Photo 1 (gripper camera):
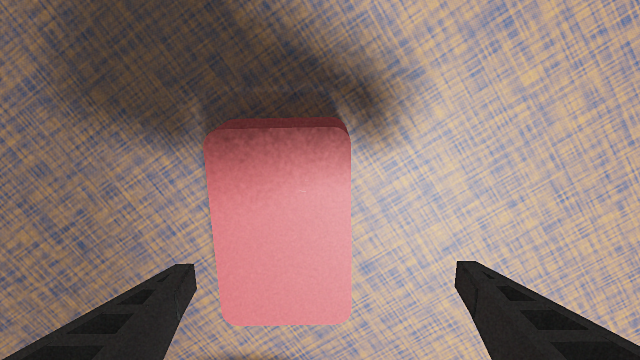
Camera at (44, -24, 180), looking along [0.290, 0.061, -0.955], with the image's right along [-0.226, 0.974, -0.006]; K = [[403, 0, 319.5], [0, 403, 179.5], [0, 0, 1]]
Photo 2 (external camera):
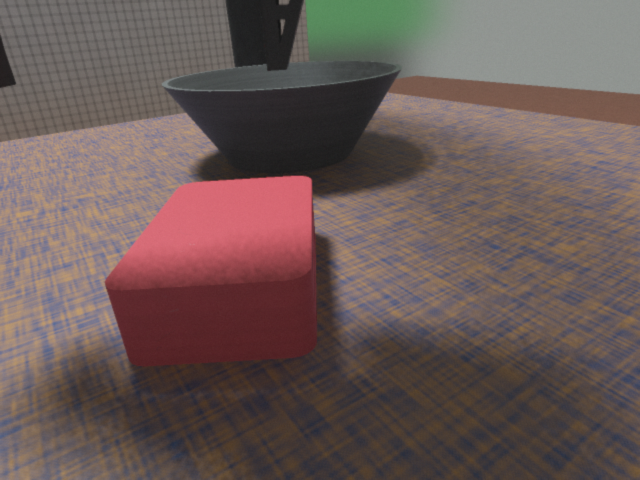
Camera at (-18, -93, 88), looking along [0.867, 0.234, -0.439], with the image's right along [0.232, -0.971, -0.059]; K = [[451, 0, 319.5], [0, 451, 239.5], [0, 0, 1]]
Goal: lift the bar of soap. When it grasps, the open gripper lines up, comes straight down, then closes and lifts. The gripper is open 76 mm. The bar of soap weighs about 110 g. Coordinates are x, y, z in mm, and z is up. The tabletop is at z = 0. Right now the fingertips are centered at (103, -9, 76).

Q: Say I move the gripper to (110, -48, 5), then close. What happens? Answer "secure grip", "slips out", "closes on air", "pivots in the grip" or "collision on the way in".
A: collision on the way in

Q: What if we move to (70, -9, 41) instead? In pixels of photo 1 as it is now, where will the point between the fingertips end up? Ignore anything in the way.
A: (346, 141)

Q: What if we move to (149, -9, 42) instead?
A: (298, 327)
